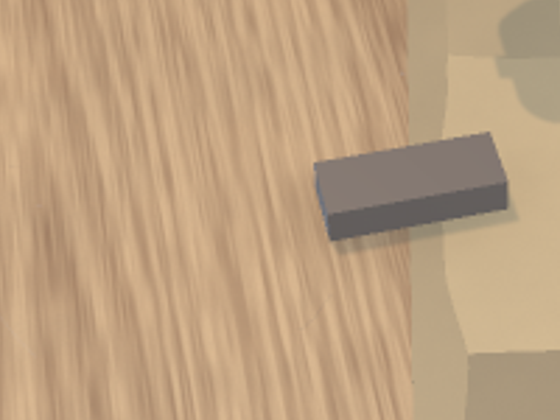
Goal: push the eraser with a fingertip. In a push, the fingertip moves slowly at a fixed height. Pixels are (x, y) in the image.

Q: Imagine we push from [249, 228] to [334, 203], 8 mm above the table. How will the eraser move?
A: It slides along with almost no turn.
